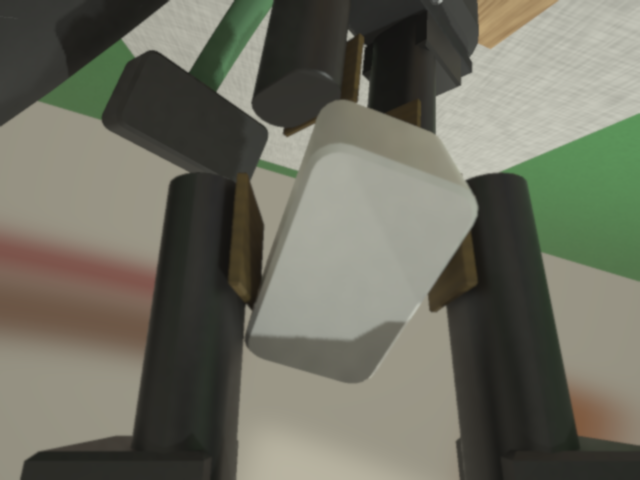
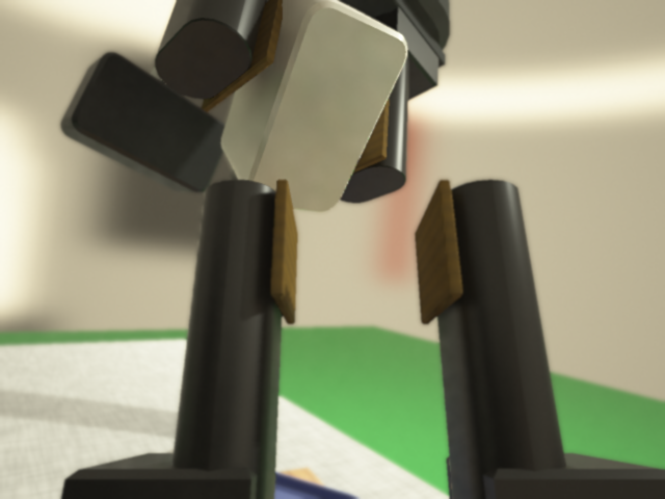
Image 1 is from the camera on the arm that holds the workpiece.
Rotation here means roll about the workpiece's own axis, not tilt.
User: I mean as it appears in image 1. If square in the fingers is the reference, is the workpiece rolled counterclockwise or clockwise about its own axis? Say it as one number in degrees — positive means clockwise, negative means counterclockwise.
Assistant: 20

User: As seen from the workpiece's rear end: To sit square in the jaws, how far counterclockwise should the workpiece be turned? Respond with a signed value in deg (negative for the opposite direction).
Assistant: 20

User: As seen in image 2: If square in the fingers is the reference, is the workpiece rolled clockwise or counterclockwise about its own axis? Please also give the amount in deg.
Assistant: Counterclockwise, 20 degrees
